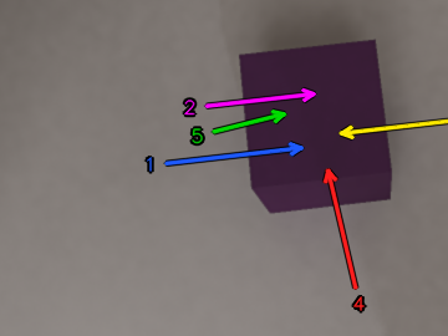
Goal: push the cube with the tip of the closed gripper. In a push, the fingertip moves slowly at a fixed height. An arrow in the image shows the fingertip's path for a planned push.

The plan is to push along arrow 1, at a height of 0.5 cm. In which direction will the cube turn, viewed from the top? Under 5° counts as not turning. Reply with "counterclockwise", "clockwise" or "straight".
straight
